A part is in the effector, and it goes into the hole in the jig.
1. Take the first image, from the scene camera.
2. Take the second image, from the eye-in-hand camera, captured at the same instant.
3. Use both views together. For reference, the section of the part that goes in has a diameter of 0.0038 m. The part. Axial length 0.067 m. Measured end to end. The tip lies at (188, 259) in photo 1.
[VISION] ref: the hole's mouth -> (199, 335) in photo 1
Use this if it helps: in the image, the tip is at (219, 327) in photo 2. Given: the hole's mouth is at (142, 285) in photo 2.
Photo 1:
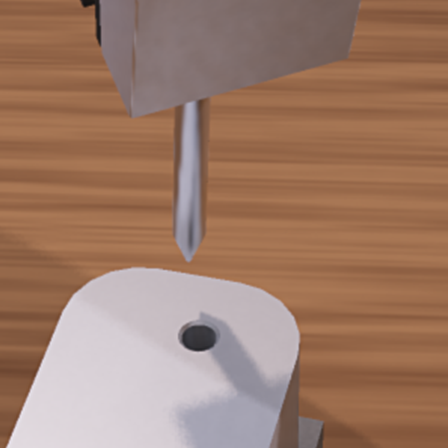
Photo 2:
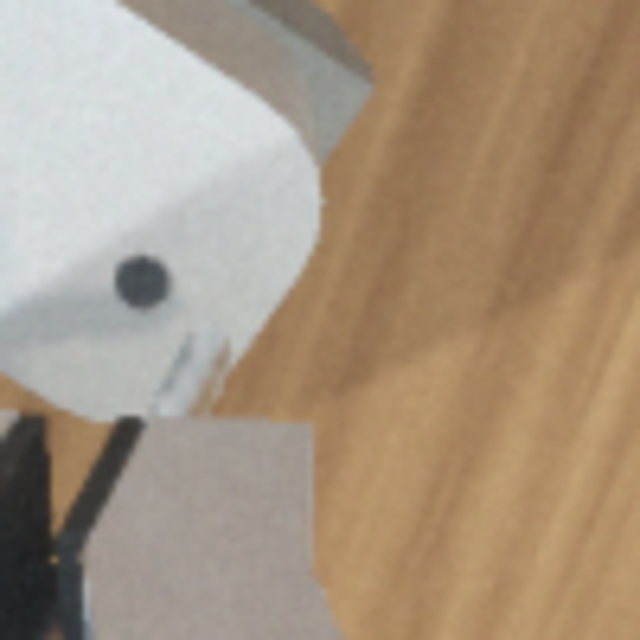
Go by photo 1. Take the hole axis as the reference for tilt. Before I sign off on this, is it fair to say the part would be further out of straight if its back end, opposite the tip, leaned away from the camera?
No

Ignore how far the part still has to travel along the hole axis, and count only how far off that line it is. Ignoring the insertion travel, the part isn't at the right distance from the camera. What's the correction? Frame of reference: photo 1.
Bring it closer to the camera.

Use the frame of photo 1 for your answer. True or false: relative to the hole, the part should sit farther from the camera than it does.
False

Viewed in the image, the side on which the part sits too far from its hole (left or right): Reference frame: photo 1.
Left

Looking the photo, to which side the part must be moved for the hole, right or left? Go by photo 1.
Right

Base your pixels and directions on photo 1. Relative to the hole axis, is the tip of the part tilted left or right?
Left

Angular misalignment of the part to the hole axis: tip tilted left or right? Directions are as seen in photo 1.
Left
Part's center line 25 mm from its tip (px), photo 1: (191, 126)
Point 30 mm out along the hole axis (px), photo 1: (190, 153)
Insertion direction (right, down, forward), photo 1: [0.12, 0.64, 0.75]
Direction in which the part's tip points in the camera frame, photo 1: [0.08, 0.53, 0.84]
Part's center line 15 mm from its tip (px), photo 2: (184, 400)
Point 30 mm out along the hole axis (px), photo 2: (123, 431)
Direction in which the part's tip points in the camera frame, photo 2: [0.02, -0.42, 0.91]
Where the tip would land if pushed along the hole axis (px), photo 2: (220, 297)
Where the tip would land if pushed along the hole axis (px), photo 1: (190, 299)
